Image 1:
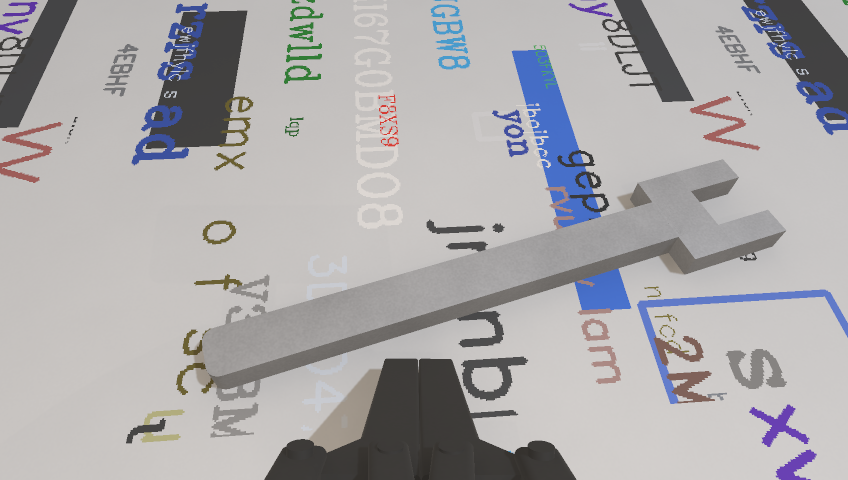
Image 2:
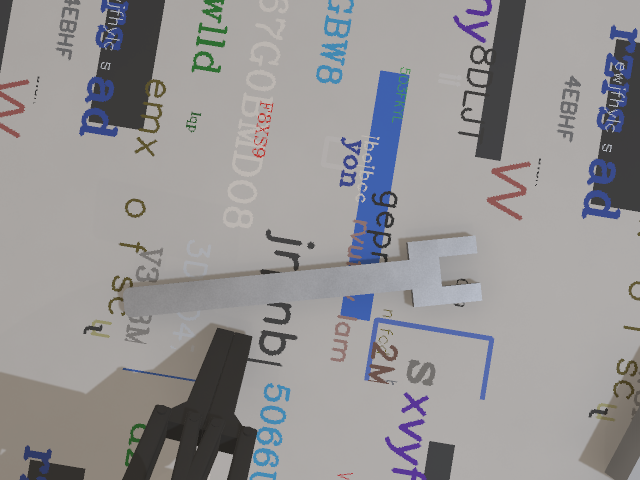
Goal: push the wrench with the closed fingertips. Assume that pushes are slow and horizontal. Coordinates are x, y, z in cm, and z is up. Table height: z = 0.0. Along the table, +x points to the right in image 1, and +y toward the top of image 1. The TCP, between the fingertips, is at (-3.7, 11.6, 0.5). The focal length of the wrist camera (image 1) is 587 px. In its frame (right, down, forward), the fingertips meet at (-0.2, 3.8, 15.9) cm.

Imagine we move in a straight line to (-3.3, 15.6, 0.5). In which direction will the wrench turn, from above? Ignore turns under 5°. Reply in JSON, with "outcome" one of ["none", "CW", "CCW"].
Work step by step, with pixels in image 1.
The push goes from (418, 381) to (432, 260).
In image 1, it goes mostly up.
The center of mass is at (530, 266).
The push's line passes left of the center of mass.
Pushing up, left of the center of mass, turns it clockwise.
Answer: {"outcome": "CW"}

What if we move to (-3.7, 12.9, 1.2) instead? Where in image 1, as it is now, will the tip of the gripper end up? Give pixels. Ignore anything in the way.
(418, 328)
